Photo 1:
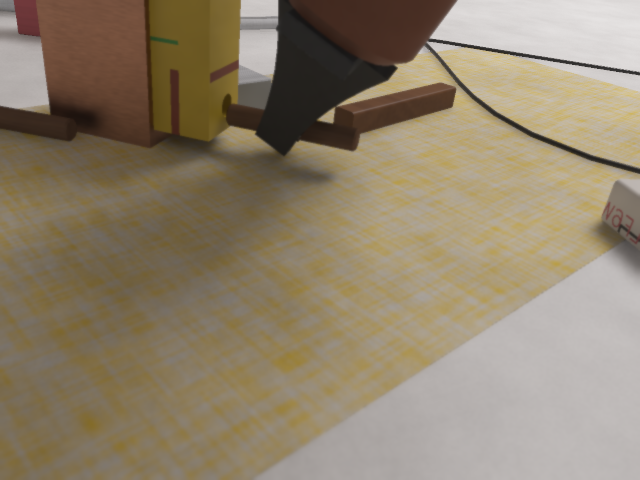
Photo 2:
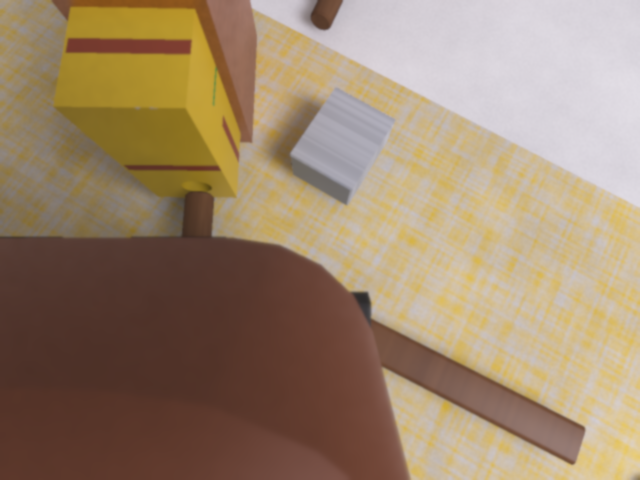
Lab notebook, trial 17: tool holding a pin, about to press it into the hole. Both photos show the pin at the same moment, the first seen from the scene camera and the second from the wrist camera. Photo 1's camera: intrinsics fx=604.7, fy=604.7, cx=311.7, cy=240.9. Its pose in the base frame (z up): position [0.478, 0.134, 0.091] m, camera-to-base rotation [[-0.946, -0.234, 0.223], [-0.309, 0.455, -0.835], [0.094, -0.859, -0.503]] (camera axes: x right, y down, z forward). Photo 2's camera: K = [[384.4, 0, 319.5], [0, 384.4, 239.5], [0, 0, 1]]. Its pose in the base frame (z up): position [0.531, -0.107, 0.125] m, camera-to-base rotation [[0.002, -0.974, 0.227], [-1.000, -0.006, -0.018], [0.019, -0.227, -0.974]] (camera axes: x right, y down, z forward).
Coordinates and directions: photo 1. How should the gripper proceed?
Move the pin 3.1 mm up in the image and 1.2 mm toward the camera. Then guide it straight in.
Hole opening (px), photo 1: (226, 105)
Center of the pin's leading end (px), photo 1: (229, 114)
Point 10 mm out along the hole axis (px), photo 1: (251, 110)
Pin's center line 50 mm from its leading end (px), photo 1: (355, 139)
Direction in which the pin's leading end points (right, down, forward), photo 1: [-0.95, -0.23, 0.22]
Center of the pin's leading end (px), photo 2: (200, 194)
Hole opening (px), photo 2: (196, 186)
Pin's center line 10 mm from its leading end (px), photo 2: (197, 226)
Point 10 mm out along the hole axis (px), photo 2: (194, 218)
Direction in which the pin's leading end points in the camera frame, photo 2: [0.00, -0.97, 0.23]
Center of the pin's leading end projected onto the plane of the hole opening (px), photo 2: (200, 190)
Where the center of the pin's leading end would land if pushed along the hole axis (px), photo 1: (226, 113)
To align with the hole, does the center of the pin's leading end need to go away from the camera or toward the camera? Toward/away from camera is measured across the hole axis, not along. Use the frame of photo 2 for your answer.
Toward
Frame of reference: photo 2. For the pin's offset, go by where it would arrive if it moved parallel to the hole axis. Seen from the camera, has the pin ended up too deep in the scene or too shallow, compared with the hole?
Too deep
